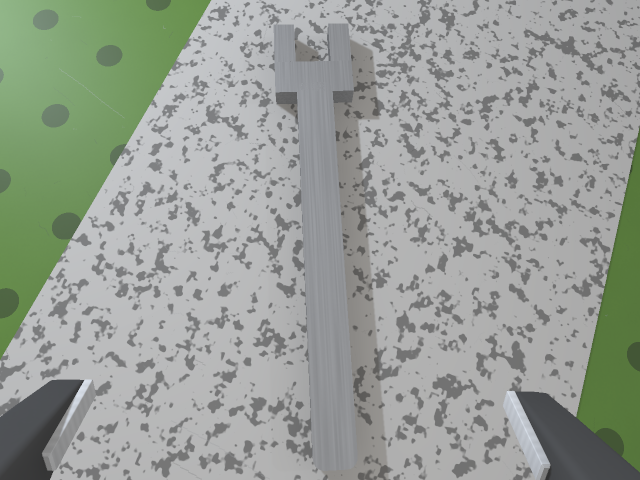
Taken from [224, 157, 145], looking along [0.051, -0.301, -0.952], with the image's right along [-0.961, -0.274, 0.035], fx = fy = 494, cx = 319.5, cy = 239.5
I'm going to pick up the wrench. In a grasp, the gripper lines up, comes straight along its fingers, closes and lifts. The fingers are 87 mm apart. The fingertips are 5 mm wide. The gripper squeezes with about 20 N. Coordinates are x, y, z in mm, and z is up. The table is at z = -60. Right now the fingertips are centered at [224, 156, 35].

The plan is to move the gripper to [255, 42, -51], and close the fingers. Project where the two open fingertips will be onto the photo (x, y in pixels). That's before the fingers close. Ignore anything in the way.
[212, 116] and [404, 124]

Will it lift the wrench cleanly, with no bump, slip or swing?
Yes

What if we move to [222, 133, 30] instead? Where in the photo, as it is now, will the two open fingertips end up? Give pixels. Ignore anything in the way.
[152, 294] and [520, 306]

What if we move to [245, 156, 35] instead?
[4, 360] and [411, 371]
